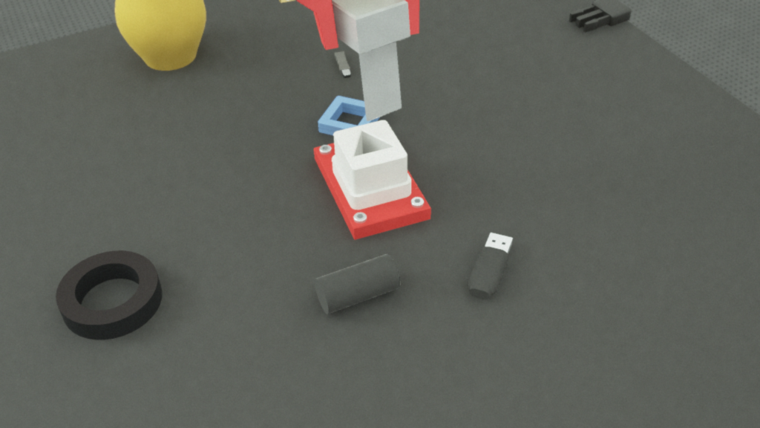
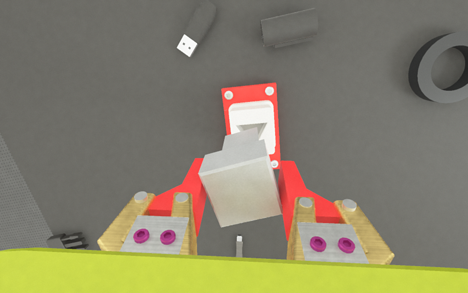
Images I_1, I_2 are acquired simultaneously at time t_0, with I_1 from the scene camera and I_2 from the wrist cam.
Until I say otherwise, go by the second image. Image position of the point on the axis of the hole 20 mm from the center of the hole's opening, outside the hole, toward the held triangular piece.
(251, 140)
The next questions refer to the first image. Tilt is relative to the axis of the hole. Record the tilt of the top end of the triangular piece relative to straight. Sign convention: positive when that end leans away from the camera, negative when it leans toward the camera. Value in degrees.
5°
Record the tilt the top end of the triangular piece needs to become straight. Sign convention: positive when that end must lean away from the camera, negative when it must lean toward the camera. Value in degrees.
-5°
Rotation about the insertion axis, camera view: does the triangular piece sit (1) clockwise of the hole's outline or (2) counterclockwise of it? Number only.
2
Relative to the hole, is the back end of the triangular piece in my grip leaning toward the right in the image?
No
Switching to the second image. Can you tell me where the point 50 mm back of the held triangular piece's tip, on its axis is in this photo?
(242, 180)
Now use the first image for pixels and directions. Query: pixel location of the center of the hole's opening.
(369, 143)
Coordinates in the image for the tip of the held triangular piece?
(378, 111)
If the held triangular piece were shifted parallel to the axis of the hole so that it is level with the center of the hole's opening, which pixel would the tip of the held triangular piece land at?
(379, 143)
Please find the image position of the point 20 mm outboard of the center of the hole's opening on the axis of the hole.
(368, 113)
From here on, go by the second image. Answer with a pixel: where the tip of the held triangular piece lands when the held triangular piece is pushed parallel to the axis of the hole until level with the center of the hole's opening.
(245, 131)
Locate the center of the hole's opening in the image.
(252, 133)
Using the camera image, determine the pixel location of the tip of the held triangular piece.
(243, 139)
